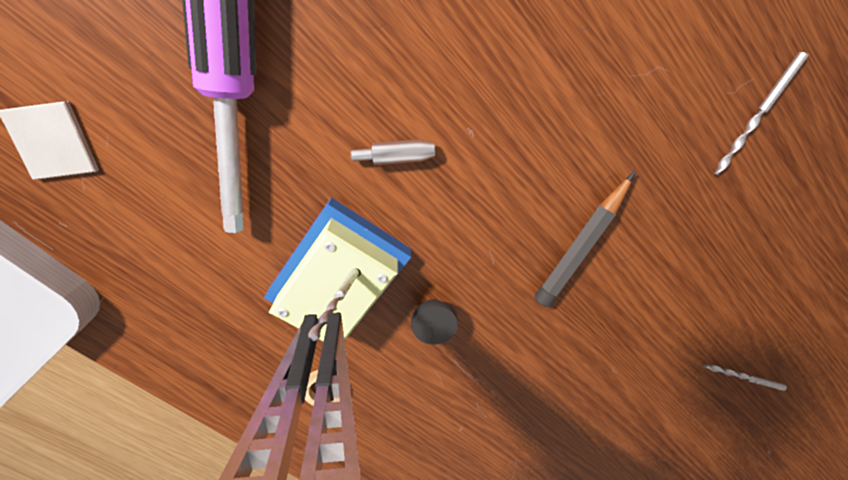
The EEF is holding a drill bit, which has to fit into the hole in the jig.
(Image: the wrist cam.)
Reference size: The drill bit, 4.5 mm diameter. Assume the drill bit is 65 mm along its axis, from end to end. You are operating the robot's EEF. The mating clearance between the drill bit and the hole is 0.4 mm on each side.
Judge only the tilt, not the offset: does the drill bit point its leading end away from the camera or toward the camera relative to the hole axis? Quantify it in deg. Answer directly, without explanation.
6° away
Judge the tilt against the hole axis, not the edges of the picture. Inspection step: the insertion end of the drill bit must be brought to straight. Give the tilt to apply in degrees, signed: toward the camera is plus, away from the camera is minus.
6°
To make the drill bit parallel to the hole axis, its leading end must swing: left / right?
left
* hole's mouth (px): x=356, y=272
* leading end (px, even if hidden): x=354, y=272
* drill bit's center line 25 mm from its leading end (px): x=341, y=292
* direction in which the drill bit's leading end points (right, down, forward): [0.08, -0.29, 0.95]
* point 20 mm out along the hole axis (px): x=351, y=293
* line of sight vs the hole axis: 29°
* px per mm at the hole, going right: 2.0
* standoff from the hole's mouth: 0.5 mm
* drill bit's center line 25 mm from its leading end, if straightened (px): x=349, y=299
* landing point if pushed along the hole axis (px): x=354, y=271
